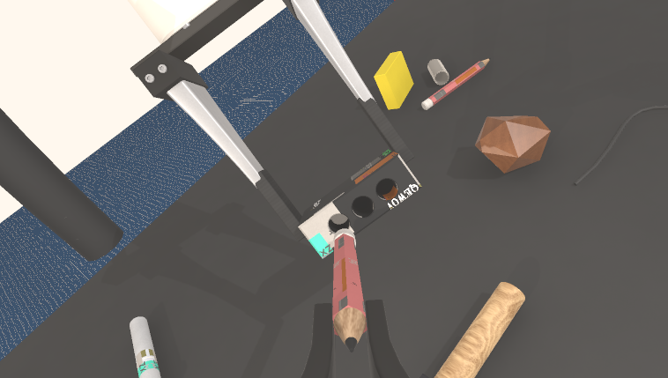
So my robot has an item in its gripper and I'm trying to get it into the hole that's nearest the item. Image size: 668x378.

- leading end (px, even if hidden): [344, 238]
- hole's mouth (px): [339, 224]
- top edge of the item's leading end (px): [344, 230]
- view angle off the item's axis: 15°
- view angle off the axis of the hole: 13°
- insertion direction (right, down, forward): [-0.04, -0.12, 0.99]
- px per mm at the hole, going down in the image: 1.9
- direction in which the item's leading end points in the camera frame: [-0.04, -0.12, 0.99]

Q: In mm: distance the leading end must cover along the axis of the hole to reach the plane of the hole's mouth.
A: Can't tell exactly when looking along the axis: about 1 to 25 mm. A look from the side would help.
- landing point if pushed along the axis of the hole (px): [344, 233]

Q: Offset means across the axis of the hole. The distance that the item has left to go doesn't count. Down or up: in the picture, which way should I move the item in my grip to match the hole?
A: up

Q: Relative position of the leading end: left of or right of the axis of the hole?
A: right

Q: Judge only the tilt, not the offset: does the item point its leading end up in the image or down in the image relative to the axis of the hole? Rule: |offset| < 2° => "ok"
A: ok
